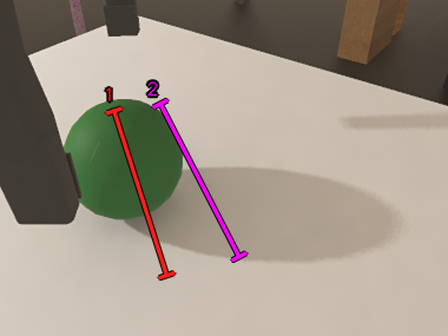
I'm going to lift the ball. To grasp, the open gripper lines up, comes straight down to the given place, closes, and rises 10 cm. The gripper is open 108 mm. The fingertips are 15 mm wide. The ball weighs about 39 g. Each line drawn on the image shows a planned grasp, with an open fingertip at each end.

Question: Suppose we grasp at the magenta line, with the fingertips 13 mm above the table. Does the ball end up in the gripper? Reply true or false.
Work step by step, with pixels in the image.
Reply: Open fingertips: (160, 103) and (239, 256)
Way in: clear.
The fingers overlap it by 23 mm from their tips.
They only catch its edge, so the first finger pushes it aside.
Answer: false
